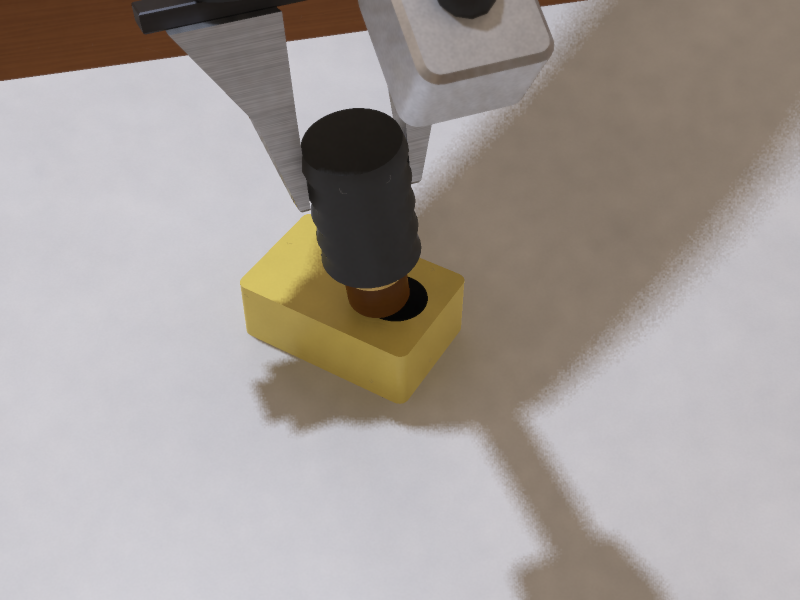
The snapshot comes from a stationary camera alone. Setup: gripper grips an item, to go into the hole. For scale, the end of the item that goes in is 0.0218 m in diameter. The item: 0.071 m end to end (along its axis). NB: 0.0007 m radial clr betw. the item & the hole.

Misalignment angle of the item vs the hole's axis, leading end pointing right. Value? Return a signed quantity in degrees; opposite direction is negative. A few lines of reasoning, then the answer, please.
Leading end at [379, 295]
50 mm back along its center line: [360, 192]
If it were straight, that would be at [378, 186]
The difference has a component of 17.6 px left
At about 3.14 px/mm, that's 17.6 / 3.14 = 5.6 mm
Its top leans asin(5.6 / 50) = 6° that way, so its leading end points right
Answer: 6
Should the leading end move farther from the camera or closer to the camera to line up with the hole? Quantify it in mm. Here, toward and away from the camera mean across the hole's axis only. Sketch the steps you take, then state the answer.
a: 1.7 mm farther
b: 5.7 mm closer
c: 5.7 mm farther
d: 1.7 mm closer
Leading end at [379, 295], hole at [395, 297]
Gap along the axis ≈ 2.8 mm
Pushed straight in, it lands at [379, 301]
Its miss has a component of 3.4 px closer to the camera
Scale that way ≈ 2.03 px/mm
Offset = 3.4 / 2.03 = 1.7 mm
Answer: a
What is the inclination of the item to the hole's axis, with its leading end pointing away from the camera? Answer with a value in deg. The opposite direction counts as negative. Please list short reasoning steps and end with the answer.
If it were straight, the item would be seen about 44° from end-on
It's seen about 42° from end-on
Its top leans 44 - 42 = 2° closer to the camera, so its leading end points farther from the camera
Answer: 2
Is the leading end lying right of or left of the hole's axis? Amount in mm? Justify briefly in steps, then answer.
Leading end at [379, 295], hole at [395, 297]
Gap along the axis ≈ 2.8 mm
Pushed straight in, it lands at [379, 301]
Its miss has a component of 16.2 px left
Scale that way ≈ 2.82 px/mm
Offset = 16.2 / 2.82 = 5.7 mm
Answer: left, 5.7 mm
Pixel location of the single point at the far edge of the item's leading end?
[379, 274]
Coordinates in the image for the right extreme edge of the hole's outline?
[427, 297]
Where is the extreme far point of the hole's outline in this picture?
[395, 274]
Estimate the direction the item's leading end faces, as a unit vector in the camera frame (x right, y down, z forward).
[0.11, 0.65, 0.75]
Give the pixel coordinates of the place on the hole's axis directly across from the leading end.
[395, 292]
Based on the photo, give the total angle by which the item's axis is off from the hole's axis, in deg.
7 degrees
